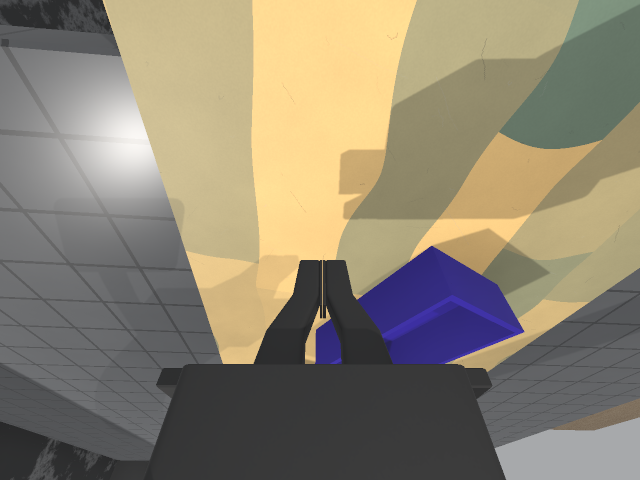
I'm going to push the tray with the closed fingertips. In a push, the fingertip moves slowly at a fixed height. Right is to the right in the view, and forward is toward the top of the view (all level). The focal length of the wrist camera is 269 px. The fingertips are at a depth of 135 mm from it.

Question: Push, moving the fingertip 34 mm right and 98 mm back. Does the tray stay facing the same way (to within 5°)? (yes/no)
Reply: no

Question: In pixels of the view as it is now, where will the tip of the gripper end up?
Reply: [366, 352]

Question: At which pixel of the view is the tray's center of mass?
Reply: [400, 324]
